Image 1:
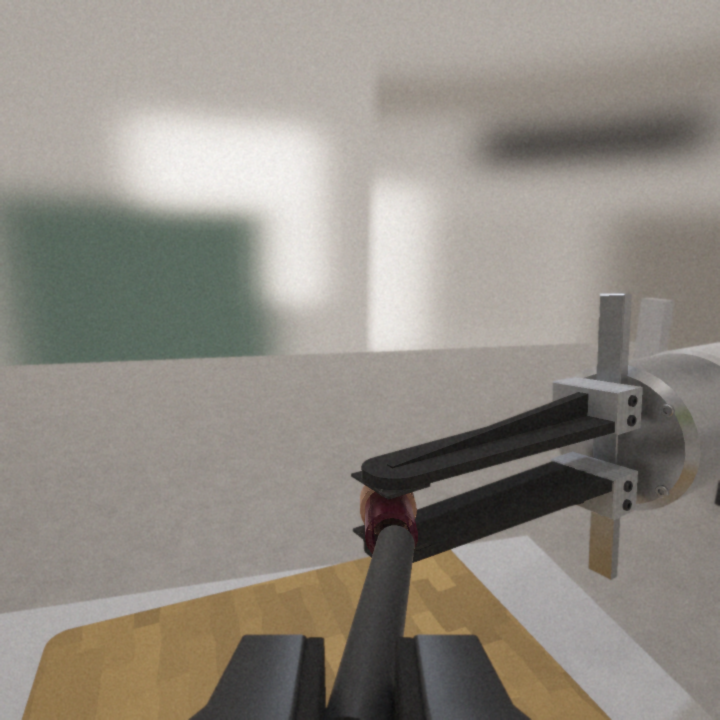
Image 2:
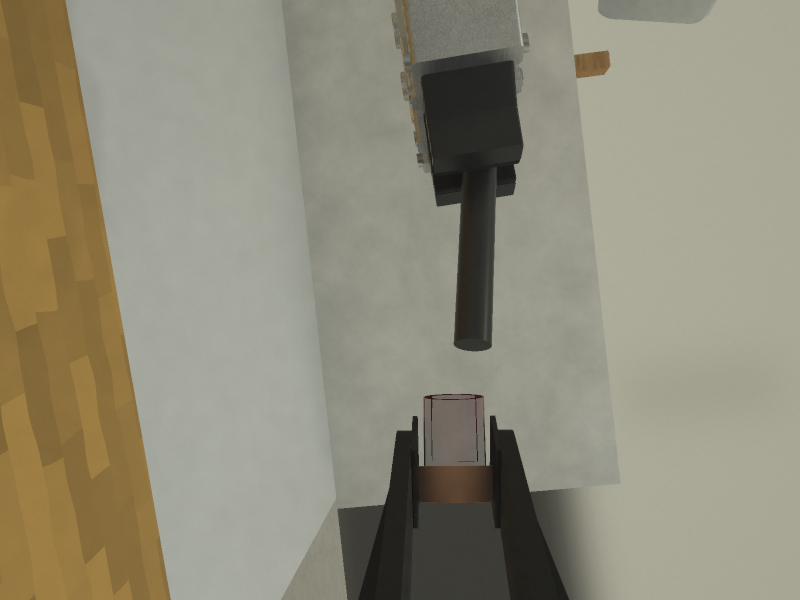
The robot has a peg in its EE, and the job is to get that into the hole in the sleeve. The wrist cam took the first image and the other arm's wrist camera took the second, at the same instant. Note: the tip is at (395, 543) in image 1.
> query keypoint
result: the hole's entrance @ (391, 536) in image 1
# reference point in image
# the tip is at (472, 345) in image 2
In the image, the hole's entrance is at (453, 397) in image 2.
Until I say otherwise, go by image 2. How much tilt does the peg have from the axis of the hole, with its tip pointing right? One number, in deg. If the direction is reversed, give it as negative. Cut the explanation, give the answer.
-4
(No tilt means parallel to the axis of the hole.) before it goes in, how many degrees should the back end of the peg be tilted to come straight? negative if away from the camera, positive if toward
+10°
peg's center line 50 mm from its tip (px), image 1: (362, 702)
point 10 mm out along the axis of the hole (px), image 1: (394, 556)
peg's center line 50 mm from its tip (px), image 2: (479, 171)
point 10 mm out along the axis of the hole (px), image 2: (452, 355)
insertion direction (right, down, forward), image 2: [0.00, 0.97, -0.24]
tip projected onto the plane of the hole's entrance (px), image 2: (474, 396)
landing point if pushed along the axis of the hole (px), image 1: (392, 519)
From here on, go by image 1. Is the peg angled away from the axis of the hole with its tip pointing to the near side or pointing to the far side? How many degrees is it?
far side, 5°
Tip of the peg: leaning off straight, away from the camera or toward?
Away
